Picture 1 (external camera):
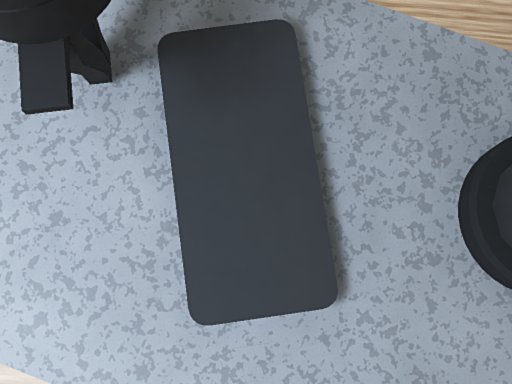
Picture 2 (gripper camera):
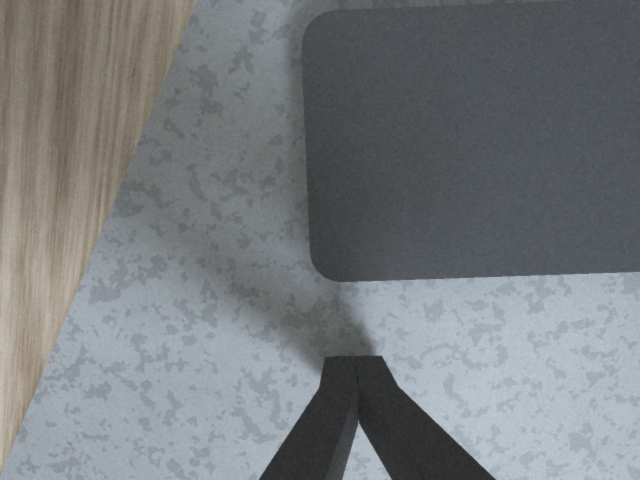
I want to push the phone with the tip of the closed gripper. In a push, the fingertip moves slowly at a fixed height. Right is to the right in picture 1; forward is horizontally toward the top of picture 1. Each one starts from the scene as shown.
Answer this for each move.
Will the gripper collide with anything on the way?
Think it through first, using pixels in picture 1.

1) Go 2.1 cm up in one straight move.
Path of the gripper's tip: (99, 67) to (90, 51)
Height above the table: 0.5 cm to 2.6 cm
Nothing is in the way.
Answer: No

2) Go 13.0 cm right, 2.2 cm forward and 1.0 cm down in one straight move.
Path of the gripper's tip: (99, 67) to (324, 39)
Height above the table: 0.5 cm to -0.5 cm
After 2.8 cm, a finger hits the phone at (159, 55).
Answer: Yes
